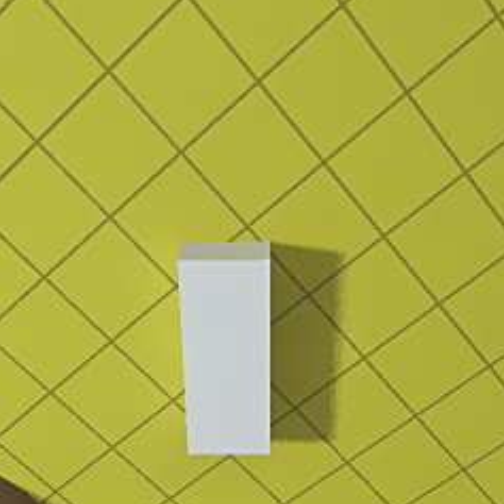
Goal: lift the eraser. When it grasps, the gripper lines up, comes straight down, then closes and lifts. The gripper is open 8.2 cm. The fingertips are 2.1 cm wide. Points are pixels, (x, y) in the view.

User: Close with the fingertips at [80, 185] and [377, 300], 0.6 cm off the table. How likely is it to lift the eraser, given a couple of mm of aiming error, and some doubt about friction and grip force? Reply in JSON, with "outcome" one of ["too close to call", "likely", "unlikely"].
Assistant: {"outcome": "too close to call"}
